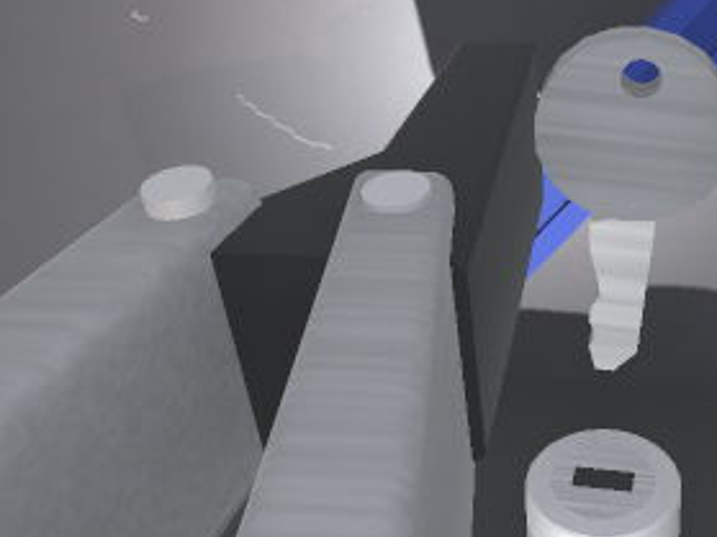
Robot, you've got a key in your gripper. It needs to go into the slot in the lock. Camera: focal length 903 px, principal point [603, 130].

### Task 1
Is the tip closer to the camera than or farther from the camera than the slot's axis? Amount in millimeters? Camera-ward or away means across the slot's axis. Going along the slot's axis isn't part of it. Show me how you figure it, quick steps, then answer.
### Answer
Tip at [604, 361], slot at [603, 479]
Gap along the axis ≈ 16.9 mm
Pushed straight in, it lands at [603, 478]
Its miss has a component of 0.9 px farther from the camera
Scale that way ≈ 5.89 px/mm
Offset = 0.9 / 5.89 = 0.2 mm
So: 0.2 mm farther
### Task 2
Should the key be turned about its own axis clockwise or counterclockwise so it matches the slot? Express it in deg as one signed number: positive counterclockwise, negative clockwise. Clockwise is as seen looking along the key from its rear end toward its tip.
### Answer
-4
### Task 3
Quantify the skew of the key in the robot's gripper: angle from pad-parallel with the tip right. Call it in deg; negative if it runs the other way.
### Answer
-6
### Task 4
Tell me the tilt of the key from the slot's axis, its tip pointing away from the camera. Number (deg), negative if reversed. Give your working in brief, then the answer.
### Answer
If it were straight, the key would be seen about 55° from end-on
It's seen about 50° from end-on
Its rear end leans 55 - 50 = 5° closer to the camera, so its tip points farther from the camera
So: 5
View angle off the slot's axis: 48°
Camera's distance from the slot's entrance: 11.8 cm
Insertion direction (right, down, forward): [-0.01, 0.93, 0.36]
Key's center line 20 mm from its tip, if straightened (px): [606, 205]
